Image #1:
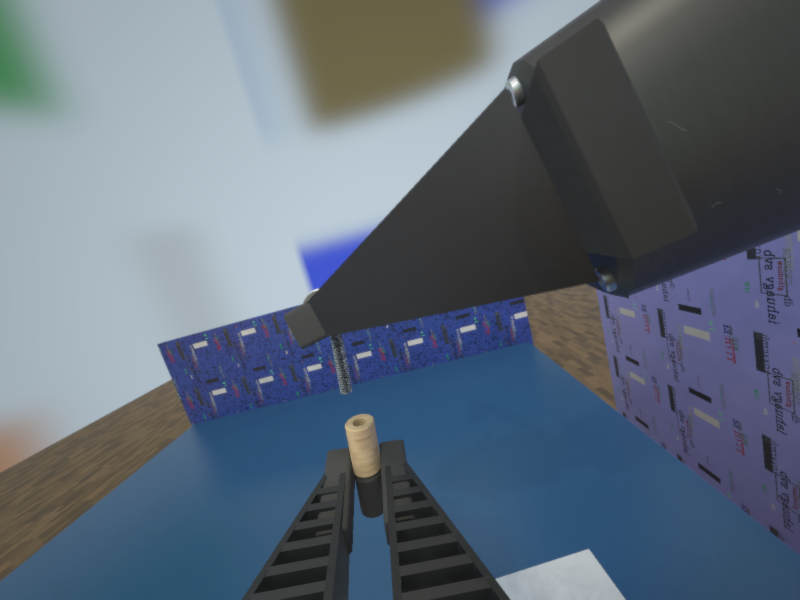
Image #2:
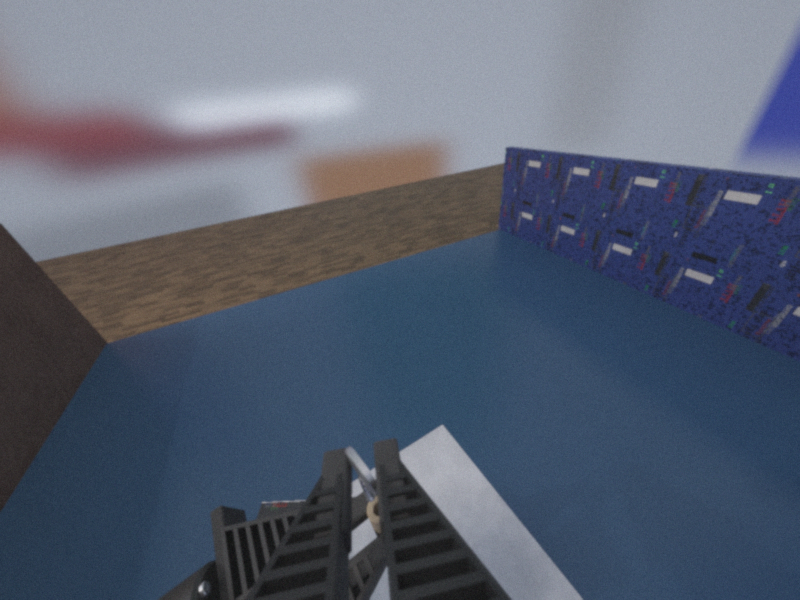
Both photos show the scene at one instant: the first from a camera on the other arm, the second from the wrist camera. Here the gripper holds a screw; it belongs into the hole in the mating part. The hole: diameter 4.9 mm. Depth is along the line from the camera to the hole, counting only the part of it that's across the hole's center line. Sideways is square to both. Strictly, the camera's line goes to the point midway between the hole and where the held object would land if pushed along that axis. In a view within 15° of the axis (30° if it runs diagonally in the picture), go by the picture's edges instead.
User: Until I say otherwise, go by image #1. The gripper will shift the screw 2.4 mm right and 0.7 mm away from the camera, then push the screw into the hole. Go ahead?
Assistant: Yes. It's already straight, so go ahead.
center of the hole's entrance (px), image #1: (359,421)
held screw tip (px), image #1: (346,391)
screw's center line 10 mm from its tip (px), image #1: (341,363)
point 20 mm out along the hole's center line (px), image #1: (349,366)
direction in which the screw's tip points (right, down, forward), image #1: [0.14, 0.98, 0.16]
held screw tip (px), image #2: (370,496)
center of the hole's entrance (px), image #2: (378,509)
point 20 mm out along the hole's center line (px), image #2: (373,494)
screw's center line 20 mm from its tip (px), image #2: (364,479)
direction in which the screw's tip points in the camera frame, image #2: [0.05, 0.75, 0.66]
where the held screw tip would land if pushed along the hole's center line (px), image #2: (373,505)
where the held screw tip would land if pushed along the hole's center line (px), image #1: (352,424)
